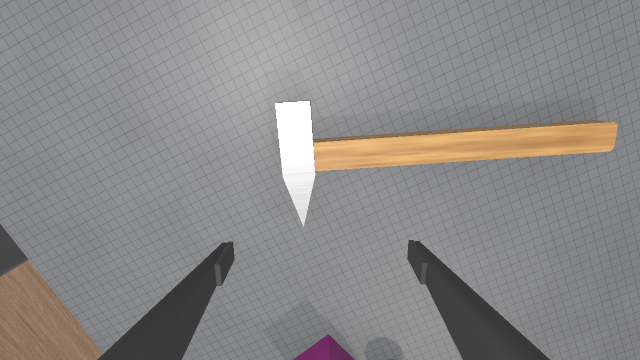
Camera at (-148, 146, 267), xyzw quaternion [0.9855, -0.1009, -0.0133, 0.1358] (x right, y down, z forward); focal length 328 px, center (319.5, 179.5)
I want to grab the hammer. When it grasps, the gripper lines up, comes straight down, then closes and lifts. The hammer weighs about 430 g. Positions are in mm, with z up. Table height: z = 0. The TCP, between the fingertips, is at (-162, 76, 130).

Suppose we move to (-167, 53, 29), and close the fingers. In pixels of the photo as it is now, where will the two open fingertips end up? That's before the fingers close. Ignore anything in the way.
(268, 214) and (371, 214)

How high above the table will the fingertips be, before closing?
29 mm

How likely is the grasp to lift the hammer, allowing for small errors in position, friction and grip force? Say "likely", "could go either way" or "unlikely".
unlikely

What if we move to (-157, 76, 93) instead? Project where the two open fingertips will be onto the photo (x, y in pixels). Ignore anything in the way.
(259, 217) and (400, 216)

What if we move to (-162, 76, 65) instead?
(259, 202) and (381, 201)
